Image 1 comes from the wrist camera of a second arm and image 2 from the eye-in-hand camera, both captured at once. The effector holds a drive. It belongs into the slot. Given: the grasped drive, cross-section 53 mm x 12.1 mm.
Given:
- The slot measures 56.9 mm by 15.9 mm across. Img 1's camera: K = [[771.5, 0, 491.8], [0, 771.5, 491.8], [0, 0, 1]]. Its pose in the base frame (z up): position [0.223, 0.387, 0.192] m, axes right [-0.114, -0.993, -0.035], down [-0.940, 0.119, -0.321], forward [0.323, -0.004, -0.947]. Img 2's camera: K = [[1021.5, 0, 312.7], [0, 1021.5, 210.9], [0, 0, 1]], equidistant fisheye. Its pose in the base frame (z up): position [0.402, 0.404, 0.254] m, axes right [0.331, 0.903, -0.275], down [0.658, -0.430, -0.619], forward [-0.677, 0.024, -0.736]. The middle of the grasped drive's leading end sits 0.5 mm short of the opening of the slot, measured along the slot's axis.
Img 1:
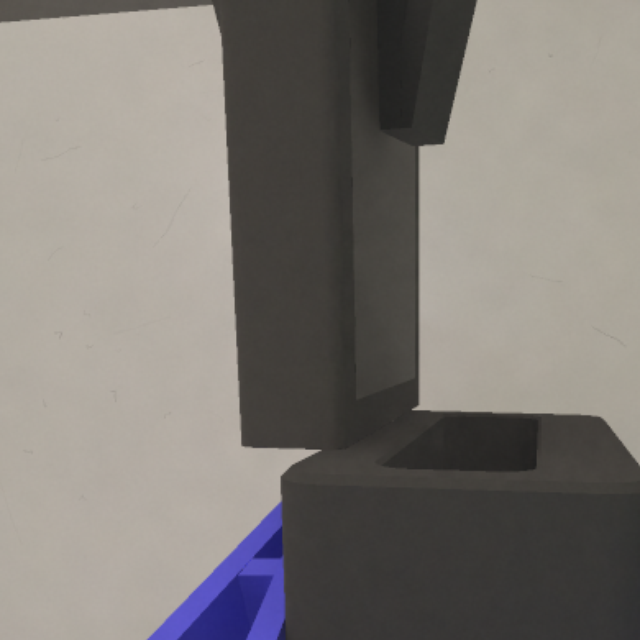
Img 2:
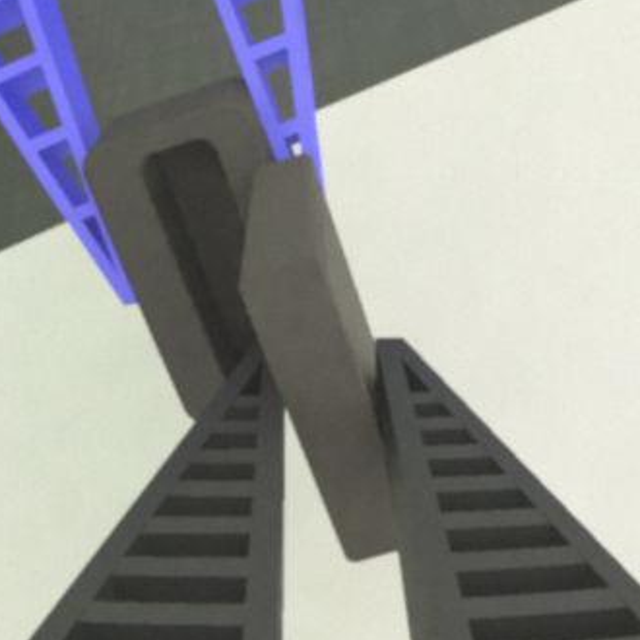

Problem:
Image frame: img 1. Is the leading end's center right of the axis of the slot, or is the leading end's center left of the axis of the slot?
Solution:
Left
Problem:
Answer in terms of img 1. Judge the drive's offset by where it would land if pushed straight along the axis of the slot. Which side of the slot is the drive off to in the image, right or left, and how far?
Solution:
Left, 17.6 mm
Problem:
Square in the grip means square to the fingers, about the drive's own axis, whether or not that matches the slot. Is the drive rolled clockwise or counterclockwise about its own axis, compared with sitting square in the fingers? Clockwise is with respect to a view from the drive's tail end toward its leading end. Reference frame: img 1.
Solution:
Counterclockwise
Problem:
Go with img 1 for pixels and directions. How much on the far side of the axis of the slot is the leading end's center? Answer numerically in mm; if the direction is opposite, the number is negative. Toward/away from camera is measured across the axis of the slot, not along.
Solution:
10.4
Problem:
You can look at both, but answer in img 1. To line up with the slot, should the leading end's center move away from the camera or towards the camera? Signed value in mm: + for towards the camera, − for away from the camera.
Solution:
10.4
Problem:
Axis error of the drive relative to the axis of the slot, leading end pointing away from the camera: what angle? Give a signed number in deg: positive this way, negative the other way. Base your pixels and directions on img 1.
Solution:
0.7
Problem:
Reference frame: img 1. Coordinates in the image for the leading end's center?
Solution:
[350, 420]
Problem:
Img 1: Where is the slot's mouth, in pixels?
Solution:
[477, 434]
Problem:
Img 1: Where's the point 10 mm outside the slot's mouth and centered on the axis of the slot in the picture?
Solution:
[479, 358]
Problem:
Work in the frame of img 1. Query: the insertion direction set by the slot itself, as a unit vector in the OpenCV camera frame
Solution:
[-0.02, 0.98, 0.20]
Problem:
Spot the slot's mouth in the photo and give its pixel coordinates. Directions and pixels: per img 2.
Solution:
[222, 275]
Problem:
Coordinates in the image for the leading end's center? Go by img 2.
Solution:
[322, 279]
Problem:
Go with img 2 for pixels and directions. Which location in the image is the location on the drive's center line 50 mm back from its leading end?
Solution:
[331, 393]
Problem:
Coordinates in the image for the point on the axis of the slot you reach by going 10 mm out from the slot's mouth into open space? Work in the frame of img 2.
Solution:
[219, 294]
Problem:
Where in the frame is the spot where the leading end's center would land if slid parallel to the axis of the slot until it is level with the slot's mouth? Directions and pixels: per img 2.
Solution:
[322, 278]
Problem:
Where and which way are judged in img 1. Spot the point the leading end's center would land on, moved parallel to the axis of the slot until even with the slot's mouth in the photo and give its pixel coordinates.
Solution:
[350, 424]
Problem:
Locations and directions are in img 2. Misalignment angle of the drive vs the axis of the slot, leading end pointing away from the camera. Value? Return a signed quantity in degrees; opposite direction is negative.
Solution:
0.7
